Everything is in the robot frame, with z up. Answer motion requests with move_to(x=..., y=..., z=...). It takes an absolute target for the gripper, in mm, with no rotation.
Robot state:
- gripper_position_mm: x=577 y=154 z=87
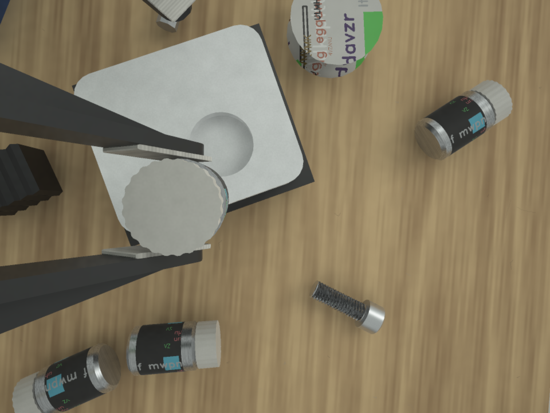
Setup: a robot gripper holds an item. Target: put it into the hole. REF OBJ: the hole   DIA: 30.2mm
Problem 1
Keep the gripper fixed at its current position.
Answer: move_to(x=577, y=154, z=87)
